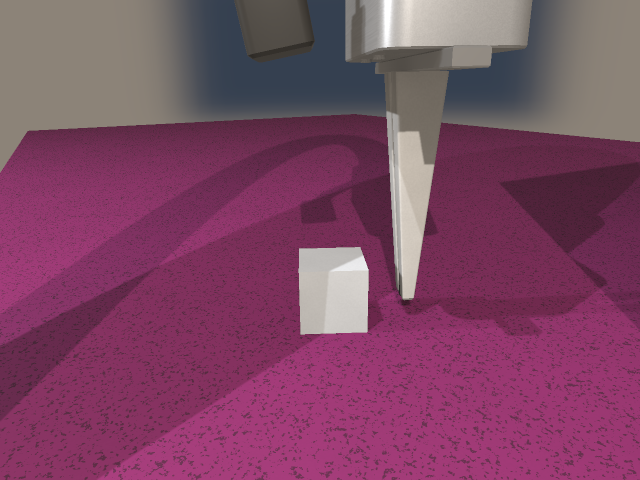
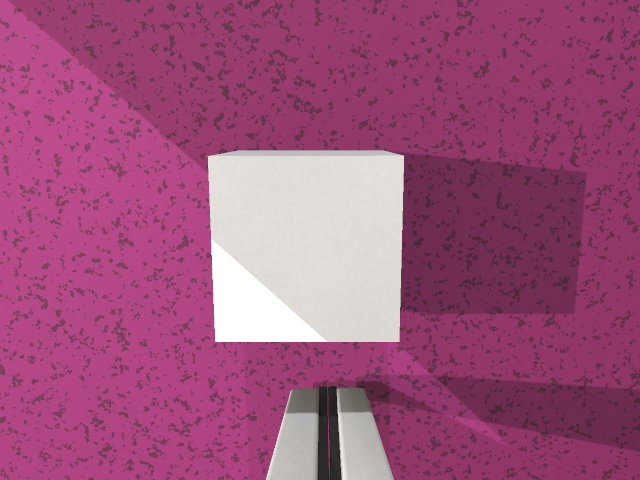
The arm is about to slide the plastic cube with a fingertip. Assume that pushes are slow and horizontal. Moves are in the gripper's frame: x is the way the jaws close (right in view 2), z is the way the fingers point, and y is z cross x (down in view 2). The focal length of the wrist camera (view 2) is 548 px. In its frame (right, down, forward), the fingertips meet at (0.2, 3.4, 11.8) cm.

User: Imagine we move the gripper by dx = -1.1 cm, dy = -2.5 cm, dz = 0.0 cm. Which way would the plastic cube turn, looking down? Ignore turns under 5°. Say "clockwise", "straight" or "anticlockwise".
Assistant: clockwise
